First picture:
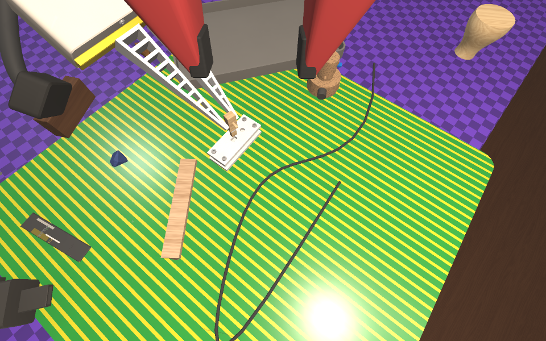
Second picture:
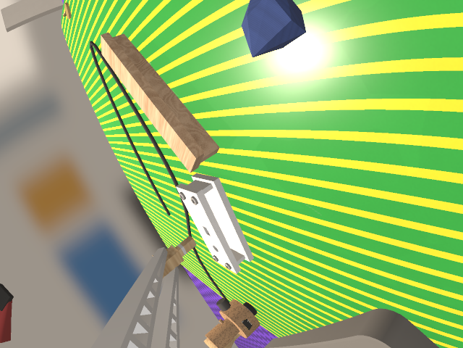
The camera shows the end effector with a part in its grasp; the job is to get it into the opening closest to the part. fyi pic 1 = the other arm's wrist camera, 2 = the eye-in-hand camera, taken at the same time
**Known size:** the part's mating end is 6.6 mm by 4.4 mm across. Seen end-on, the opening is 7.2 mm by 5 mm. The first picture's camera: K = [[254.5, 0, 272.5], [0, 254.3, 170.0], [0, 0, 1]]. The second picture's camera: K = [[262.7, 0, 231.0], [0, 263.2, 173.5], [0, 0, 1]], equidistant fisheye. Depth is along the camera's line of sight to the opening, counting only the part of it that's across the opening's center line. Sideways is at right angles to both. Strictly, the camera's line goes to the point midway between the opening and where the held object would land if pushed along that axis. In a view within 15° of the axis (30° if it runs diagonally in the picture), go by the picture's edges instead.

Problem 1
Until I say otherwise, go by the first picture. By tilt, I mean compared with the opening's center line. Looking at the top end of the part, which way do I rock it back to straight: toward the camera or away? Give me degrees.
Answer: Toward the camera, 2.3°
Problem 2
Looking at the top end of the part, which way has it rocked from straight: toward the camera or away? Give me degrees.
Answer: Away from the camera, 2.3°
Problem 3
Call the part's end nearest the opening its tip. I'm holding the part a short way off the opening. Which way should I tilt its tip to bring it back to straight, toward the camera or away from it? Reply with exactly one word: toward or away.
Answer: away
